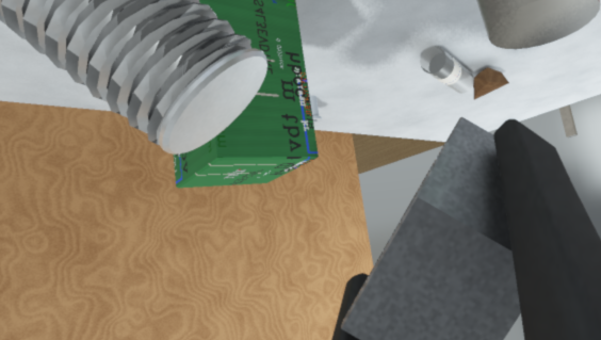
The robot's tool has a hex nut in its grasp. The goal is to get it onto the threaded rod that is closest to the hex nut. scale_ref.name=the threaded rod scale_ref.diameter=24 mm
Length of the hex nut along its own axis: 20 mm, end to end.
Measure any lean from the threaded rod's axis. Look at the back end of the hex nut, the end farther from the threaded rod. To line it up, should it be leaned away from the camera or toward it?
Away

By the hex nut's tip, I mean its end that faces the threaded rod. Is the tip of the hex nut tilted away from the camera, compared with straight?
Yes

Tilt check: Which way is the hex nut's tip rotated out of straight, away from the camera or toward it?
The tip is rotated 6° away from the camera.

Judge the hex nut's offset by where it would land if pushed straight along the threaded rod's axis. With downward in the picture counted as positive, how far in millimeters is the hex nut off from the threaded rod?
-3.8 mm

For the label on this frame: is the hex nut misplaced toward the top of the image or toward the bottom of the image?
Top

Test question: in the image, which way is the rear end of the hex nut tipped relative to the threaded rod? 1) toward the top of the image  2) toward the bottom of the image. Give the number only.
1

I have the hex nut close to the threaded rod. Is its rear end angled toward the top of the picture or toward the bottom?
Top

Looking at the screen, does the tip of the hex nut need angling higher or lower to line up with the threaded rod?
Higher
